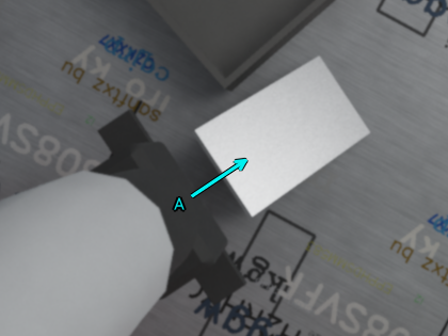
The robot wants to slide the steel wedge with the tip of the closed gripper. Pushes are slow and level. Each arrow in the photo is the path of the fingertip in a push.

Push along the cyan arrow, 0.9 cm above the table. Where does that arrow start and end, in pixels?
From (192, 195) to (245, 160)

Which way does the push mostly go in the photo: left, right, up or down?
right

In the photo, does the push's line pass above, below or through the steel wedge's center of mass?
Through it

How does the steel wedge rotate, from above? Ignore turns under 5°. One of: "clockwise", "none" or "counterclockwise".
none
